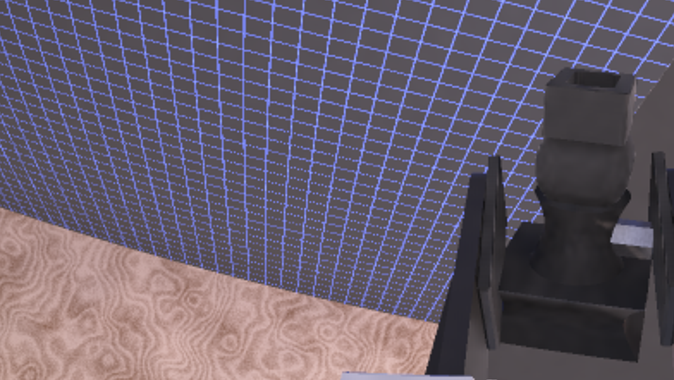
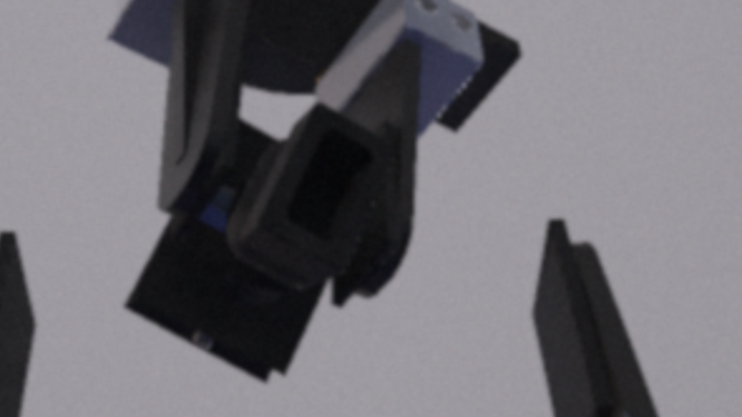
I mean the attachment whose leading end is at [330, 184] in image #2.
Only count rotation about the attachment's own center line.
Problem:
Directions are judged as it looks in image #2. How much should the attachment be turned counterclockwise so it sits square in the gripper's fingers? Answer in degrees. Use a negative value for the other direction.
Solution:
+8.1
